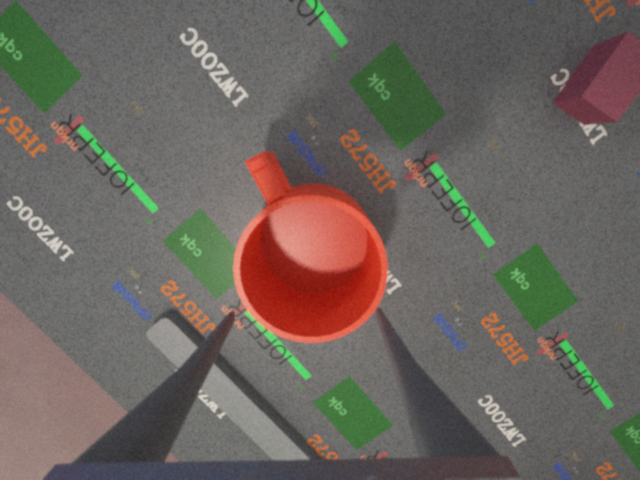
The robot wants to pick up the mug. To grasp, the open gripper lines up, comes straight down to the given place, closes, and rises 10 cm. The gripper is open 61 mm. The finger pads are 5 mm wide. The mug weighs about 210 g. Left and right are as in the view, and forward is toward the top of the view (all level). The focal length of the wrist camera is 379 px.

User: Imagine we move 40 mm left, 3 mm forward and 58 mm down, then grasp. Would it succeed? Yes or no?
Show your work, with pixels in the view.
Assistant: Open fingertips: [189, 268] and [293, 265]
Their height above the table: 69 mm
Way in: clear.
The fingers overlap it by 7 mm from their tips.
Width at the pads: 3 mm
Once gripped, the pads press on it head-on.
Weight: about 210 g
Center of mass: [309, 244], 39 mm horizontally from the middle of where it's gripped
The pads can hold that.
Answer: Yes
